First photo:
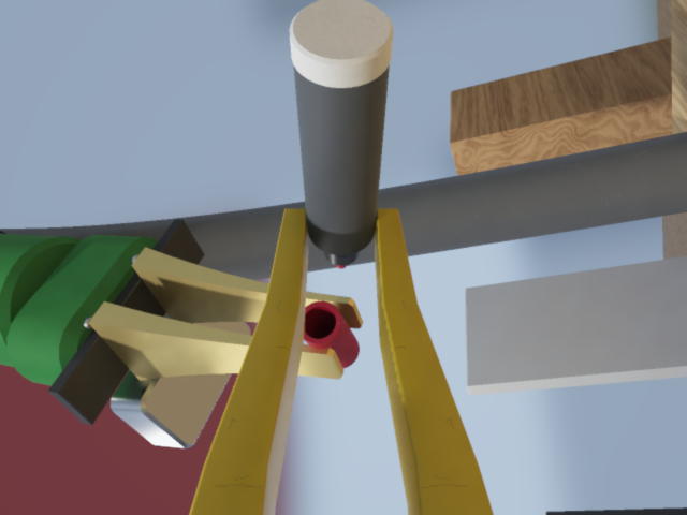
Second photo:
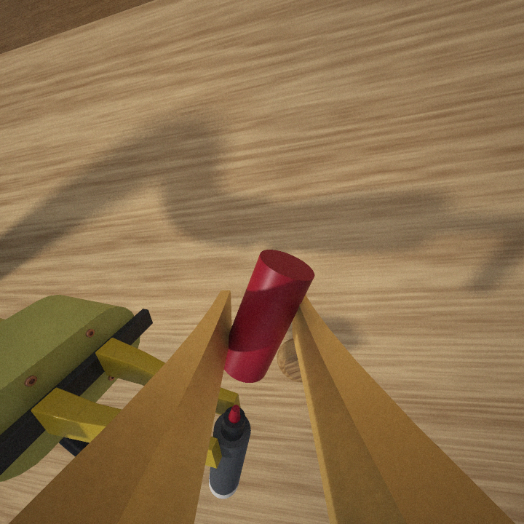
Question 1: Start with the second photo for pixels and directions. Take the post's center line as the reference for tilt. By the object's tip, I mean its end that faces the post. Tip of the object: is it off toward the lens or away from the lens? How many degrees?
Toward the lens, 8.3°
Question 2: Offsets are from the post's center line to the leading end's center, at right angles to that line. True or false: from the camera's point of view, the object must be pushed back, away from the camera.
True
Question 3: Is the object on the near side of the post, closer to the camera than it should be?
Yes
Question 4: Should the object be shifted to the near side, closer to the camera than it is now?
No
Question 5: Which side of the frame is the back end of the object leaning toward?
Right
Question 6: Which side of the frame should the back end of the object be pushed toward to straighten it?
Left
